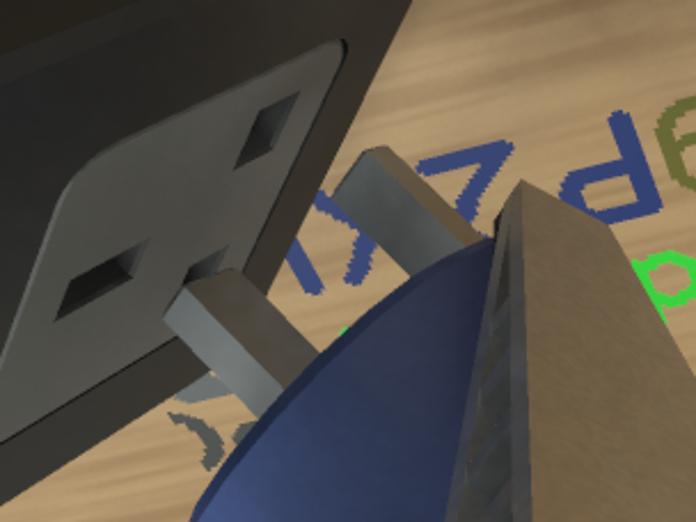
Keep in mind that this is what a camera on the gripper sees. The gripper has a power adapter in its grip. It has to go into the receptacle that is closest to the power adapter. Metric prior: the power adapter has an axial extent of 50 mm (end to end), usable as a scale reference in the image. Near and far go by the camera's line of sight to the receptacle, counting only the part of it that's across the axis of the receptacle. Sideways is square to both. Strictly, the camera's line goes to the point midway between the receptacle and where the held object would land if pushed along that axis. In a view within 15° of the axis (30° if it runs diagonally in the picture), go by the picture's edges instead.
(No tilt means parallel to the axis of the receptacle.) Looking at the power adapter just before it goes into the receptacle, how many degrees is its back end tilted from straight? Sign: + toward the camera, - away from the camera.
-2°
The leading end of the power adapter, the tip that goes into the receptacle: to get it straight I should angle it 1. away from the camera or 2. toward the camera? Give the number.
1
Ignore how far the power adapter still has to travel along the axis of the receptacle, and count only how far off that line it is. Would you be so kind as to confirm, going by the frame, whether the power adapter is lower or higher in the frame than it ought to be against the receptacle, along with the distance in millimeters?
Higher, 4 mm
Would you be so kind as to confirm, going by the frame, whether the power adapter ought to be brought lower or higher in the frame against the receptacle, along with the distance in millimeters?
Lower, 4 mm
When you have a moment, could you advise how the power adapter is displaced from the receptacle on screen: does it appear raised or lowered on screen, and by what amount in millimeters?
Raised, 4 mm
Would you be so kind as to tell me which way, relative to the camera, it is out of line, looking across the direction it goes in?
Away from the camera
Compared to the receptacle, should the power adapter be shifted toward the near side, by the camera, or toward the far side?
Toward the near side, 2 mm.
